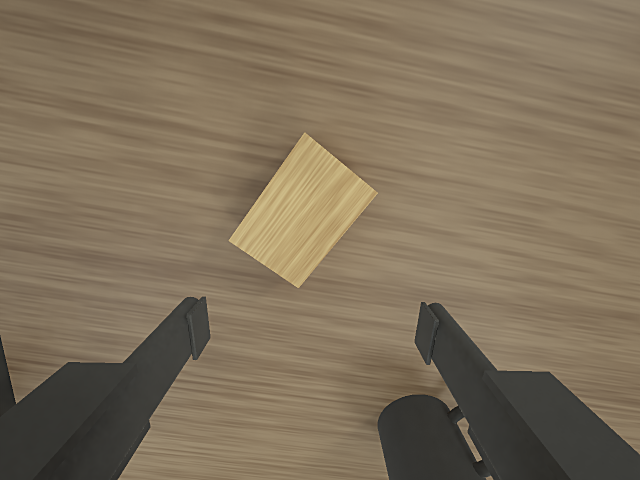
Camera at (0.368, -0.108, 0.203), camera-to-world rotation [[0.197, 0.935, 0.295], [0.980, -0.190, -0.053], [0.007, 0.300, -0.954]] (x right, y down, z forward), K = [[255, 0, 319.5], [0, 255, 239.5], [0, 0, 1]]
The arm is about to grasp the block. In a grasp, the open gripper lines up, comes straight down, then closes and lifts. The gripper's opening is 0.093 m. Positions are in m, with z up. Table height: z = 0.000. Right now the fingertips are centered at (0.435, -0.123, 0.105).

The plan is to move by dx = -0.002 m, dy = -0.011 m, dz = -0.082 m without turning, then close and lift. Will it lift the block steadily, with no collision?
No

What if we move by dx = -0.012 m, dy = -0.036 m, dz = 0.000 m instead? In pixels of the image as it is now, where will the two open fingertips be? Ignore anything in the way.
(120, 308) and (333, 313)

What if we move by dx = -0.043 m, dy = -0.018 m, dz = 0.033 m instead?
(46, 265) and (383, 274)

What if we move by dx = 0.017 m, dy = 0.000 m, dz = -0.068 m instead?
(255, 281) and (384, 284)

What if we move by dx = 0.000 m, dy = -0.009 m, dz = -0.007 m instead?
(196, 311) and (392, 315)
